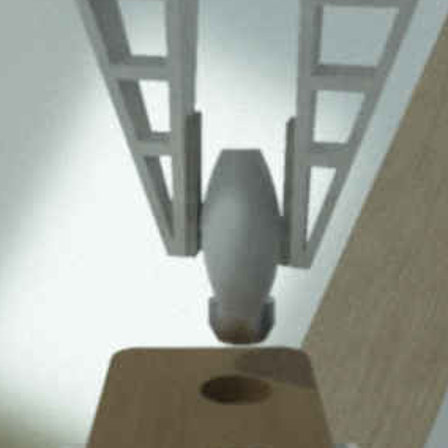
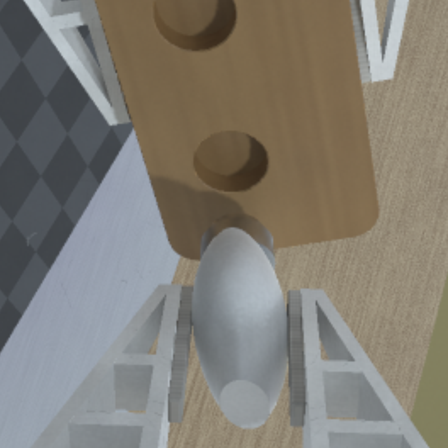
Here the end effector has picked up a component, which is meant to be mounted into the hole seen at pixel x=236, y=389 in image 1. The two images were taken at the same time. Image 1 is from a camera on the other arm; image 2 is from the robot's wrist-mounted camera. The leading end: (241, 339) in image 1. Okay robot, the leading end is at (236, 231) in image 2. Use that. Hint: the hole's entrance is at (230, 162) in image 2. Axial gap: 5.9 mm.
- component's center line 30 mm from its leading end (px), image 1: (240, 196)
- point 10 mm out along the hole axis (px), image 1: (237, 342)
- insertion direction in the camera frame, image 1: [0.00, 0.94, 0.35]
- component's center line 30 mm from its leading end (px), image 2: (242, 357)
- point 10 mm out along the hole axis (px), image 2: (230, 194)
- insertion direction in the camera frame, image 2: [-0.03, -0.57, 0.82]
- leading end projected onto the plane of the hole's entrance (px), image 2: (236, 213)
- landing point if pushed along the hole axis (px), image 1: (241, 365)

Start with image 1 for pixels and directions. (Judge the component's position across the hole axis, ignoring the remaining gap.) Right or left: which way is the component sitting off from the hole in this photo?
right

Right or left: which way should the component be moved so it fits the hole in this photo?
left

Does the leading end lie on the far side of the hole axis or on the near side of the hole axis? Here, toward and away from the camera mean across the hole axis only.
far side

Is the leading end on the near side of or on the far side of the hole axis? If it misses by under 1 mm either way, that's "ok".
far side

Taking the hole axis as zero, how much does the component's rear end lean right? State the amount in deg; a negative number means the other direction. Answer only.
-1.0

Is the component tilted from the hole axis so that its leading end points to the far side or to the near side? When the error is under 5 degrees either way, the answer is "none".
near side

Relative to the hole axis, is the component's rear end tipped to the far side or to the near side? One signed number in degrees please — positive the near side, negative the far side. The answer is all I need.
-7.3

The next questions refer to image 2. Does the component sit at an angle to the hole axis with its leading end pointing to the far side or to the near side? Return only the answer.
near side

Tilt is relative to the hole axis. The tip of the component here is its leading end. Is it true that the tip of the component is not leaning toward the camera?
No
